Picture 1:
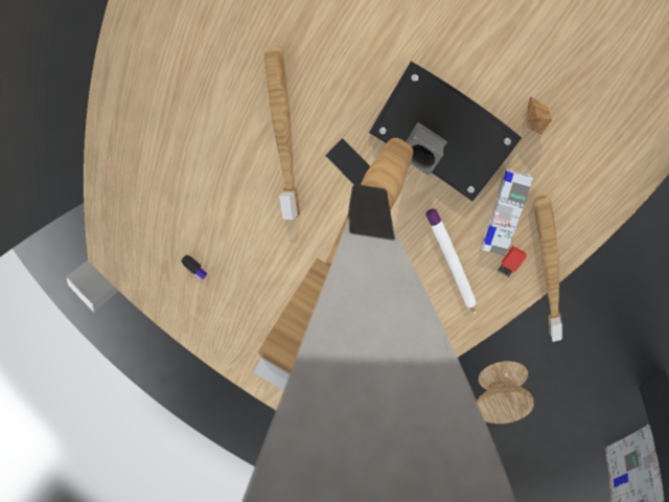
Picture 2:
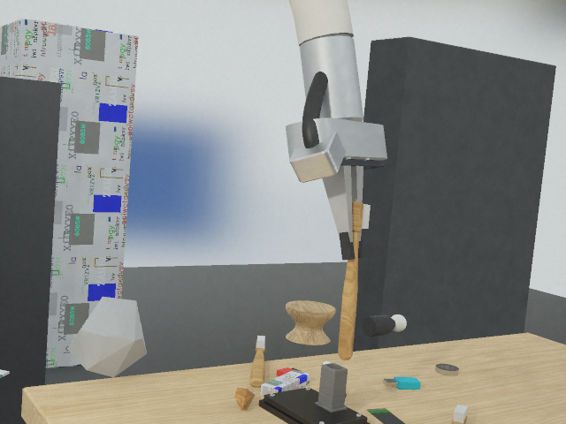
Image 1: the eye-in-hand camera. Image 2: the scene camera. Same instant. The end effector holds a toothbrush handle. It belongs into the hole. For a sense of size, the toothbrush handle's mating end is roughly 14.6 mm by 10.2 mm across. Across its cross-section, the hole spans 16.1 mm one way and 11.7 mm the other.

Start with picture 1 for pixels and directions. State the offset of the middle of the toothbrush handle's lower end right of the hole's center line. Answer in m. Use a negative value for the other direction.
-0.0111
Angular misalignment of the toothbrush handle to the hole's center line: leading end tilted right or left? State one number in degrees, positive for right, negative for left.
-1
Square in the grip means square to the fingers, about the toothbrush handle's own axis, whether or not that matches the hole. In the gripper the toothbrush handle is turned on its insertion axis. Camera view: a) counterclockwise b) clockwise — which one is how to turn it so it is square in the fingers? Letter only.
a
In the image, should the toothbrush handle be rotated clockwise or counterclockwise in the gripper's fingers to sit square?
counterclockwise
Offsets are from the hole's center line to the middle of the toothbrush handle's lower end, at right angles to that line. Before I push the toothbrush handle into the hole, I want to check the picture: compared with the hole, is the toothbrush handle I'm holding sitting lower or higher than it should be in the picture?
higher
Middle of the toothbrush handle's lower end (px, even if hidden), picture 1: [400, 148]
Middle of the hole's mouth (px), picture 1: [421, 156]
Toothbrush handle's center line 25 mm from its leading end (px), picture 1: [394, 160]
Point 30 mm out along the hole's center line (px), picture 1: [417, 172]
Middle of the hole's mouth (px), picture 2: [334, 366]
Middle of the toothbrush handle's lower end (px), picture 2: [344, 359]
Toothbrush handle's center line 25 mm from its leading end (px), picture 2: [346, 331]
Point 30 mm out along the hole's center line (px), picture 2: [337, 334]
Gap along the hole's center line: 0.0108 m
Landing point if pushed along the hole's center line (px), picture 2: [343, 370]
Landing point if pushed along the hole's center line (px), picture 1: [403, 143]
